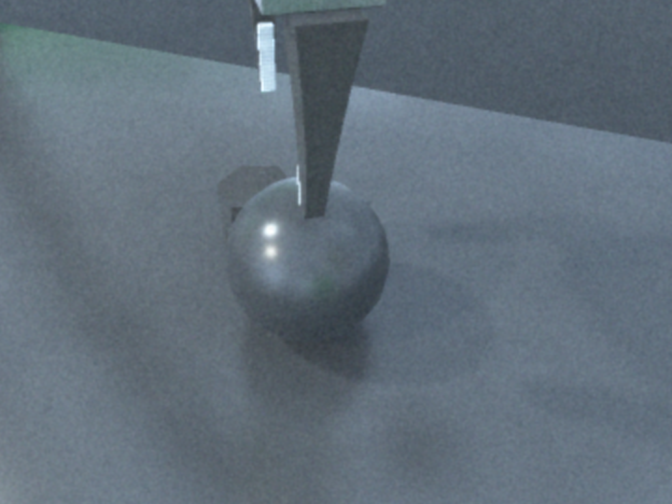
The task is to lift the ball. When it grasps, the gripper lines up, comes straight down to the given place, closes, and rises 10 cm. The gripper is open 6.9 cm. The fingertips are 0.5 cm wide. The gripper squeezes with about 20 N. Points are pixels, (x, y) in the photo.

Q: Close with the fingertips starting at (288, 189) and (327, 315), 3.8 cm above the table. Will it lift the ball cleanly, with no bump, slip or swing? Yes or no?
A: Yes
